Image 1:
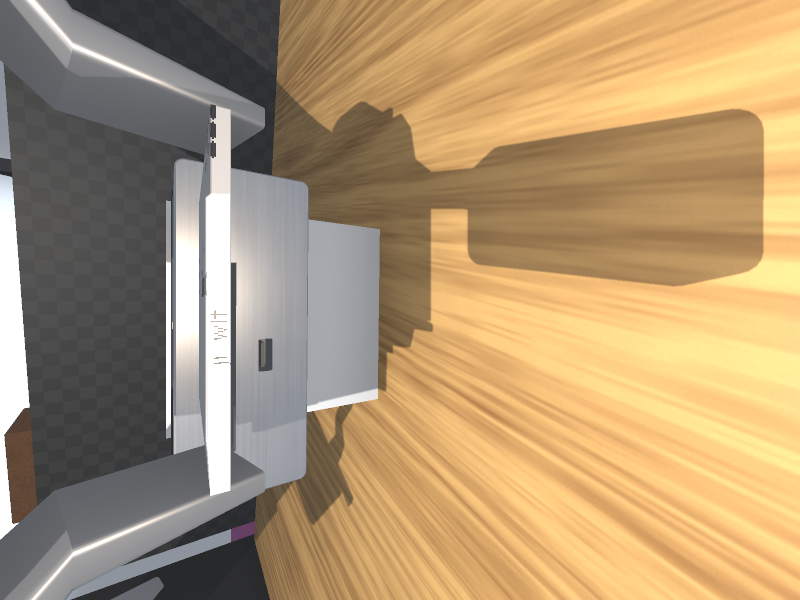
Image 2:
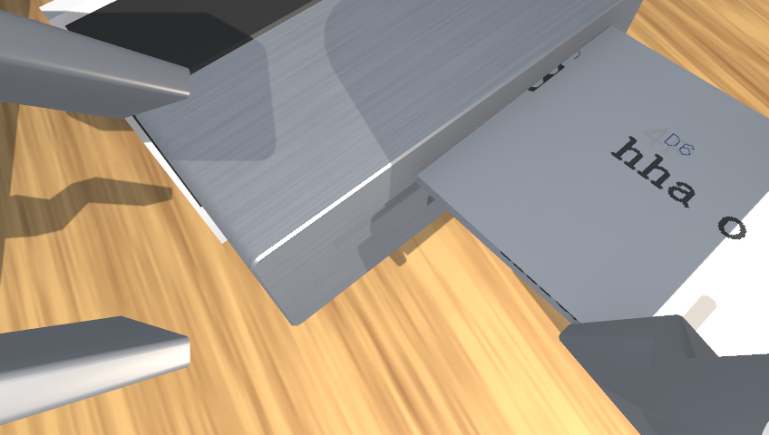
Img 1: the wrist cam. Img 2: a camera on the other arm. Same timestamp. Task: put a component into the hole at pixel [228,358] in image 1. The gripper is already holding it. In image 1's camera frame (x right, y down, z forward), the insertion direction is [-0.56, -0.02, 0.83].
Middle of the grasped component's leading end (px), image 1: [204, 300]
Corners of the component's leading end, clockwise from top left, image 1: [199, 201], [209, 202], [209, 397], [199, 398]
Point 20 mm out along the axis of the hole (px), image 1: [237, 368]
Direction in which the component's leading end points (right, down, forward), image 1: [-0.53, 0.00, 0.85]
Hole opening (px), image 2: [449, 161]
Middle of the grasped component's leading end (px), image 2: [520, 98]
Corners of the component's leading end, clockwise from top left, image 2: [416, 174], [610, 24], [606, 34], [416, 182]
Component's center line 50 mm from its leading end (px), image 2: [705, 232]
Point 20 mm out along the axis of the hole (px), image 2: [508, 215]
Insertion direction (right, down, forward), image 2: [-0.64, -0.68, 0.36]
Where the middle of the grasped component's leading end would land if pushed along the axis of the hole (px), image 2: [516, 95]
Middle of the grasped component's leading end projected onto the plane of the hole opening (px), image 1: [204, 299]
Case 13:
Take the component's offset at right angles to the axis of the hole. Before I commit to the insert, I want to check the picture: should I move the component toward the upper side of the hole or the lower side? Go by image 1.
Move it toward the lower side in the picture.
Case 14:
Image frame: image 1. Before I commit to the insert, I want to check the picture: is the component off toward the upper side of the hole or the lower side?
It's off toward the upper side in the picture.
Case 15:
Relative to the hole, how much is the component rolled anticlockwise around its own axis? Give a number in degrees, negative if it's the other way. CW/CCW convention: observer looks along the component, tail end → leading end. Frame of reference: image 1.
0.0
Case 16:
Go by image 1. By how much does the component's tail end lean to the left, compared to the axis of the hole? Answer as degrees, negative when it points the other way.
+2.2
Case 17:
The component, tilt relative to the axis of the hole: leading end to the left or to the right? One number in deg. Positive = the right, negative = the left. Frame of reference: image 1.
+2.2
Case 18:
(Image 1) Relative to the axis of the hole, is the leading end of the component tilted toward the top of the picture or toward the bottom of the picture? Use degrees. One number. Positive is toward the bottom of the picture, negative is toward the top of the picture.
+1.4
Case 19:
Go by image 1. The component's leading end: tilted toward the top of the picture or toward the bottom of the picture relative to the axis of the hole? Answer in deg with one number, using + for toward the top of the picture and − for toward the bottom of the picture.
-1.4
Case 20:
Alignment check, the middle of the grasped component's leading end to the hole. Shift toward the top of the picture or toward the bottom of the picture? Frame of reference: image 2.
Down
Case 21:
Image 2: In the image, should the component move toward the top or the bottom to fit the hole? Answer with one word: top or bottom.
bottom
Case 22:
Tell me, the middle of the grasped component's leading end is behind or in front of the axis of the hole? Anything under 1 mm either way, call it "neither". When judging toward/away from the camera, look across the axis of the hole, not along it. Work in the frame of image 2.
Behind
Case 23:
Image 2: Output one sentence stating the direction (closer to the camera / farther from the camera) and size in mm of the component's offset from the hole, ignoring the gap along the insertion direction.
The component is 5.2 mm farther from the camera.
